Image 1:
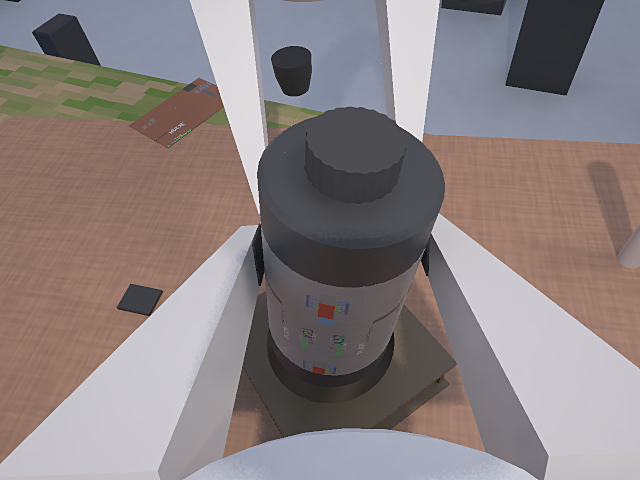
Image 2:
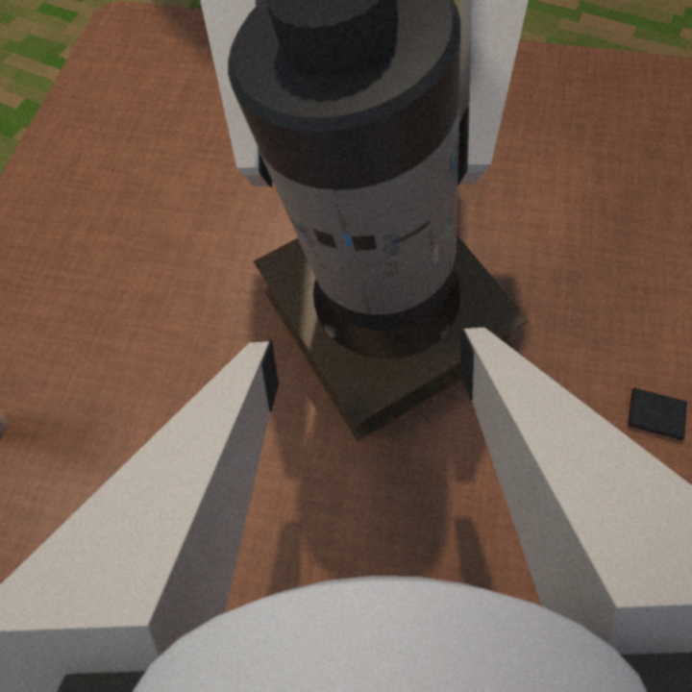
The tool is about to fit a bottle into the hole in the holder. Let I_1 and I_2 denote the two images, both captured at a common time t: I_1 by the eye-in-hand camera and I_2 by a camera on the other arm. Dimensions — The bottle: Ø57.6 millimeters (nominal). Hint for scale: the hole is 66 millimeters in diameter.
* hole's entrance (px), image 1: (330, 338)
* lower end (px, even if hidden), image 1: (328, 330)
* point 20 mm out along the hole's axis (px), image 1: (327, 320)
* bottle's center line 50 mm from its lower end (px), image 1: (336, 274)
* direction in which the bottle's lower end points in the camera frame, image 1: [-0.05, 0.62, 0.79]
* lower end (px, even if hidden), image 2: (386, 271)
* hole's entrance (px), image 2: (386, 291)
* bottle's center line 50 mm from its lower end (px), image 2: (371, 194)
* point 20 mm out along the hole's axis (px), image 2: (387, 267)
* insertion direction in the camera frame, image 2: [0.05, 0.39, 0.92]
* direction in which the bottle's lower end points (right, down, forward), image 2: [0.18, 0.39, 0.90]
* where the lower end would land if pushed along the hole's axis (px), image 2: (385, 287)
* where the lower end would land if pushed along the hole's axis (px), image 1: (330, 342)
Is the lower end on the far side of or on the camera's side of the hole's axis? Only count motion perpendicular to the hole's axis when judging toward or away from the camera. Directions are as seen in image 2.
far side
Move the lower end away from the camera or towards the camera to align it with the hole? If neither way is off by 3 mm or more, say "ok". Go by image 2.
ok
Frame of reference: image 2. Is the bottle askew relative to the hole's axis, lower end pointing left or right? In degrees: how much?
right, 7°
